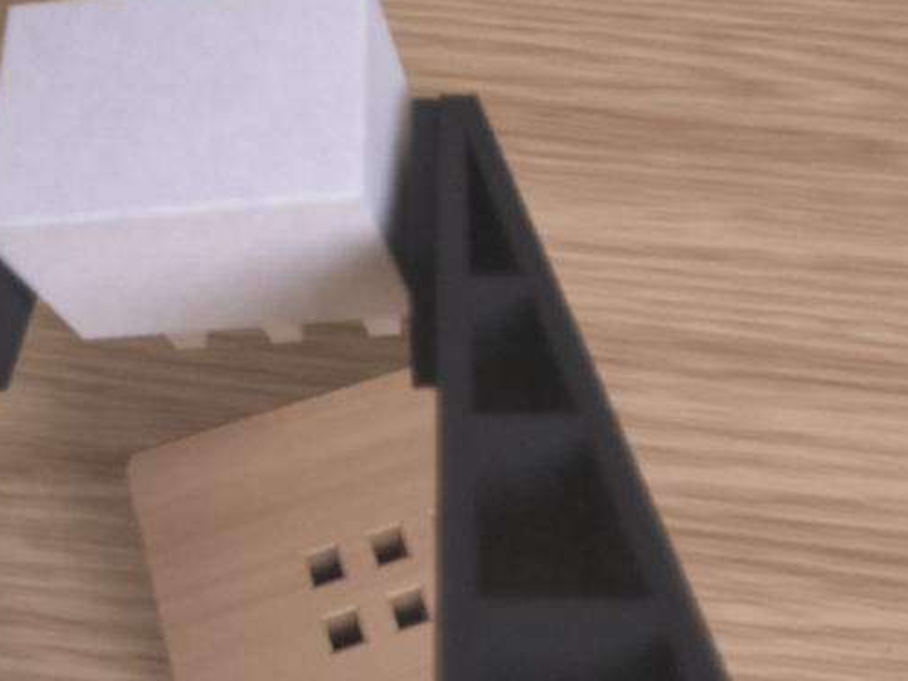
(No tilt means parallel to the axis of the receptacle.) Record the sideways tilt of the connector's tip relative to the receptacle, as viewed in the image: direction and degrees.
Right, 9°
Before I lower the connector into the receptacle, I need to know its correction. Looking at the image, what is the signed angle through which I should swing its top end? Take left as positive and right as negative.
-9°
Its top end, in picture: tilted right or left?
left
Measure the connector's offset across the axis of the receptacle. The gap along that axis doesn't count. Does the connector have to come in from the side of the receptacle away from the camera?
Yes
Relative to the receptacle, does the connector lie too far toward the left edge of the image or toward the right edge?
It lies too far toward the left edge.
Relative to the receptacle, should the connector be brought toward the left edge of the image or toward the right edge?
It should be brought toward the right edge.
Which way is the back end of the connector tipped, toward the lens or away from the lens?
Toward the lens
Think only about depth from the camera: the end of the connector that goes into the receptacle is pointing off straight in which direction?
Away from the camera
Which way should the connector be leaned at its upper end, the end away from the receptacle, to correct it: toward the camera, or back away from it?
Back away from it
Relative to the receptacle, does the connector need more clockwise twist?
No.
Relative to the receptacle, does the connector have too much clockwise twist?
Yes.
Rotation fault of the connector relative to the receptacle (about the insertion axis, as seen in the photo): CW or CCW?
CW
